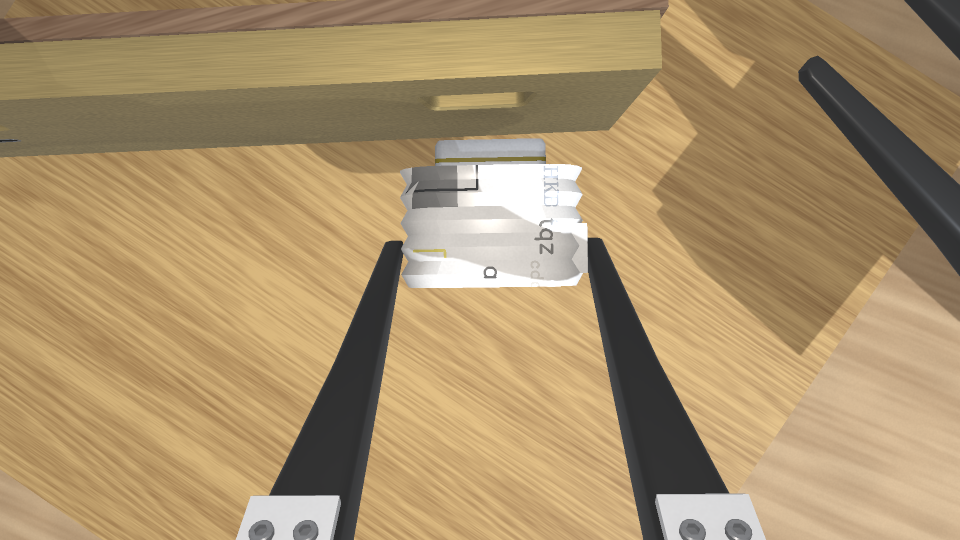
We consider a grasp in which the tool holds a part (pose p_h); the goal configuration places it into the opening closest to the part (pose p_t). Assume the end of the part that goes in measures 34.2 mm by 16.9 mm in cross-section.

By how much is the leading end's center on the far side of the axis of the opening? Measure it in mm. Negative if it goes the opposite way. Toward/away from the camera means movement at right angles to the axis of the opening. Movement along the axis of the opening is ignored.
6.2
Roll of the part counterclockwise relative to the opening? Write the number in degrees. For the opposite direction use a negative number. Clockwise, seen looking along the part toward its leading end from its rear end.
0
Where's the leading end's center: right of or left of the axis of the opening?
right
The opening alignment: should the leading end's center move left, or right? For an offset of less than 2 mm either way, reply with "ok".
left
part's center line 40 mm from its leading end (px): (492, 269)
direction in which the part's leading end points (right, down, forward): [-0.01, -1.00, 0.01]
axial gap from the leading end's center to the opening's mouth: 12.2 mm
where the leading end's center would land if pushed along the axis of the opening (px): (488, 105)
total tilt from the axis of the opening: 1°
